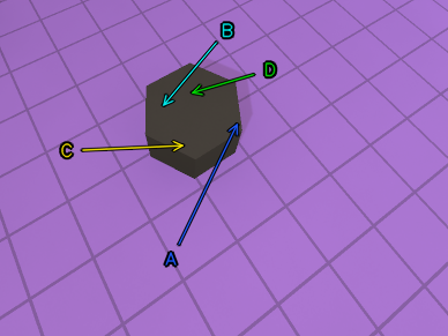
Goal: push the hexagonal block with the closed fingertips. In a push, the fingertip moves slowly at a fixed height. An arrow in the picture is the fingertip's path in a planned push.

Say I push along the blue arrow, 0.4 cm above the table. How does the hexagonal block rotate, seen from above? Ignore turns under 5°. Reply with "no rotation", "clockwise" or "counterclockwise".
counterclockwise
